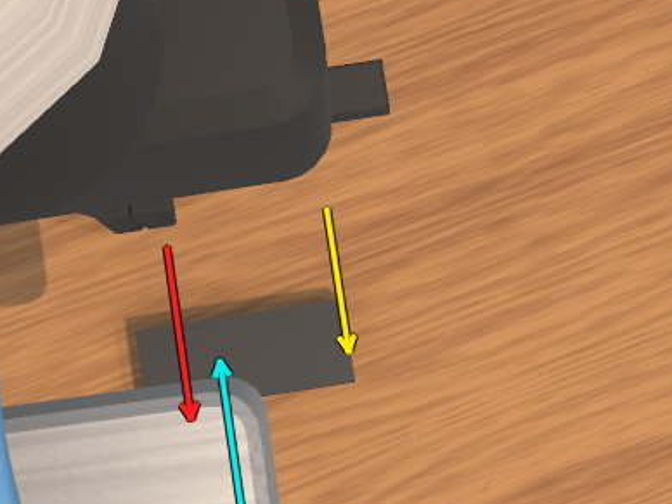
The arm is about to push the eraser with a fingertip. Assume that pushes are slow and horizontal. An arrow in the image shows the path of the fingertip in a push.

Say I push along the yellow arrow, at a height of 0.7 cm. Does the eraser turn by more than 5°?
Yes
